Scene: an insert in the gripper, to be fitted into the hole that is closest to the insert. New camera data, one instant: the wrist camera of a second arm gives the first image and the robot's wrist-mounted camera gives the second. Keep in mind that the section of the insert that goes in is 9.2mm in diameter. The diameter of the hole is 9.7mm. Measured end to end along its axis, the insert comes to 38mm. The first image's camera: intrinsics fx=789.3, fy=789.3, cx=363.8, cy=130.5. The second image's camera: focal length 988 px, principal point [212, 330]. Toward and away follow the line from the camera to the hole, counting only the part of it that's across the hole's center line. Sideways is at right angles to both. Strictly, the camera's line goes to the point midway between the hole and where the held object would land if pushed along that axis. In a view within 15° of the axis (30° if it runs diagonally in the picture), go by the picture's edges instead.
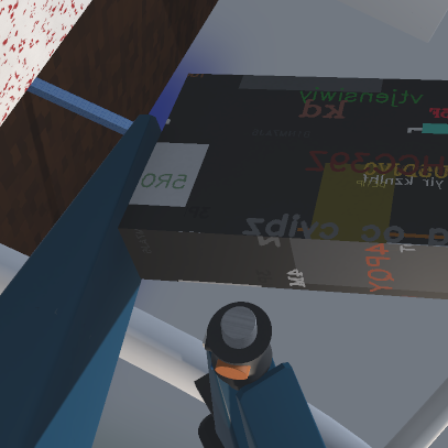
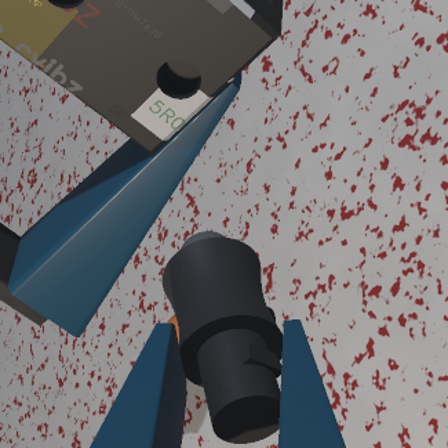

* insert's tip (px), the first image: [238, 322]
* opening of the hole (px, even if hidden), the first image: [215, 204]
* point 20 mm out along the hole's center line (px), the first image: [234, 264]
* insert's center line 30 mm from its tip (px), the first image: [242, 362]
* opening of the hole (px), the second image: [178, 79]
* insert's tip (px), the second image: [205, 250]
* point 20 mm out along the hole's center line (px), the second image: [168, 134]
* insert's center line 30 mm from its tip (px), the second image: [238, 378]
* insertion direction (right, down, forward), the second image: [0.08, -0.72, 0.69]
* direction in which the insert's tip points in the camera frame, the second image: [-0.18, -0.71, 0.68]
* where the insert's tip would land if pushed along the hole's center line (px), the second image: [226, 80]
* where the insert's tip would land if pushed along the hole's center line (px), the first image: [191, 177]

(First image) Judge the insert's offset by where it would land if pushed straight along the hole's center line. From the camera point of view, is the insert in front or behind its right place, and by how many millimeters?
Behind, 9.7 mm

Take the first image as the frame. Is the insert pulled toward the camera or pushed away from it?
pushed

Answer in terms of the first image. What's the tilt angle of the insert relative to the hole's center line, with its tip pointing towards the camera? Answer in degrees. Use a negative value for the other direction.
14

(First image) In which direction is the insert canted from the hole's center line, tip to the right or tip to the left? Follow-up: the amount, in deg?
right, 5 deg
